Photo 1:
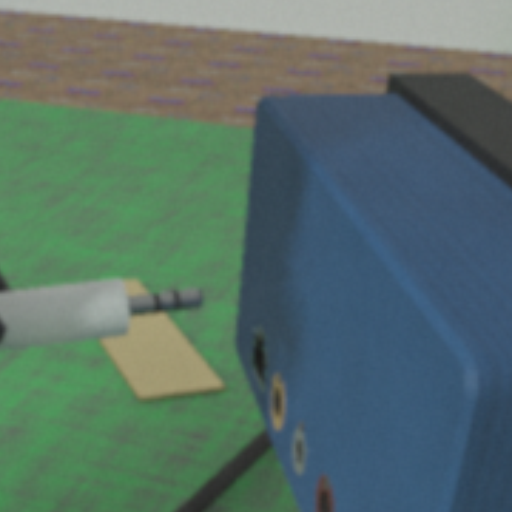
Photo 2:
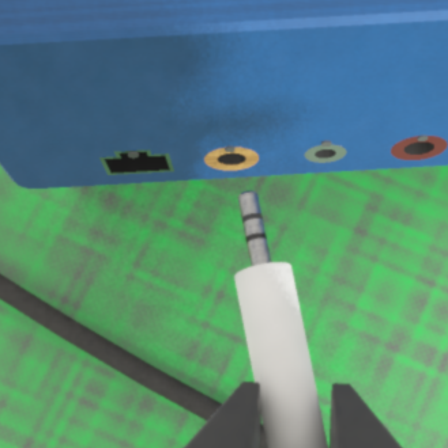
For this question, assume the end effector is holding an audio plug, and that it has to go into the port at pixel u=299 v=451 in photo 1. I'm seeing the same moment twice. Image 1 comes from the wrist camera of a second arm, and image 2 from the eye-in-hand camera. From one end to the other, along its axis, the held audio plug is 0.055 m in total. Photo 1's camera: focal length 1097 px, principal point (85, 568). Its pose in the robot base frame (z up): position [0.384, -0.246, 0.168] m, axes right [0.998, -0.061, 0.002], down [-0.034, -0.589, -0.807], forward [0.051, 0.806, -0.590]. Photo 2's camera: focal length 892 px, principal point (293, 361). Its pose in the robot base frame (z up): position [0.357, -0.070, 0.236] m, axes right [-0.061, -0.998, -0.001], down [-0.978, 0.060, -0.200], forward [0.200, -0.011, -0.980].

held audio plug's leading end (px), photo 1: (200, 297)
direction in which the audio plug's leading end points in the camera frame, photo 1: [0.98, -0.15, 0.13]
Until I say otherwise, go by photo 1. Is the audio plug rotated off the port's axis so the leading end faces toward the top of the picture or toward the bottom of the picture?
up
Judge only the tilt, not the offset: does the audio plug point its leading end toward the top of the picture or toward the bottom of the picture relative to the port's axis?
up
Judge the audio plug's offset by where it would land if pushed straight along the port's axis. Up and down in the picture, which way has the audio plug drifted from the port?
Up
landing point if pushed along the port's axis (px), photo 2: (242, 103)
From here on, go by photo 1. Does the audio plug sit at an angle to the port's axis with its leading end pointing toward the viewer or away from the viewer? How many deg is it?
away, 6°
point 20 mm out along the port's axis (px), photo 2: (332, 249)
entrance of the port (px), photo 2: (325, 153)
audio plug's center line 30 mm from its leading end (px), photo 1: (31, 318)
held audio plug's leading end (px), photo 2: (247, 193)
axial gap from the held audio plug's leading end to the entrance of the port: 16.8 mm
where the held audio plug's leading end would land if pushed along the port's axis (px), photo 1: (295, 295)
